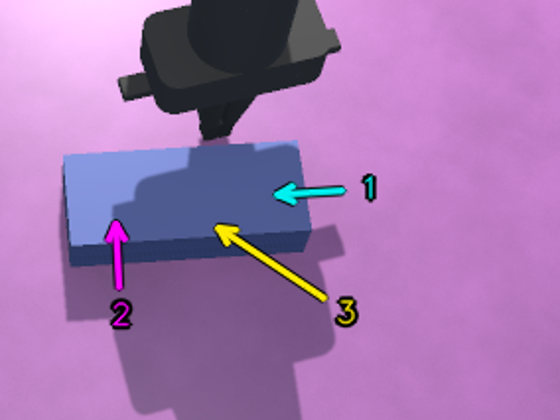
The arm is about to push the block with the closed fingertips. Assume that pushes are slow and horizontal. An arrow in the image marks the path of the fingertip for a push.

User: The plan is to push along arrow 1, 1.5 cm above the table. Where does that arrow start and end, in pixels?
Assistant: From (342, 190) to (277, 194)

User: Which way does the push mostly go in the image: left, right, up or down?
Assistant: left

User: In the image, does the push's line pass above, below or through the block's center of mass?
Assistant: Through it

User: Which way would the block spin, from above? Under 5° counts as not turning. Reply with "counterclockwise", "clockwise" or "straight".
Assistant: straight
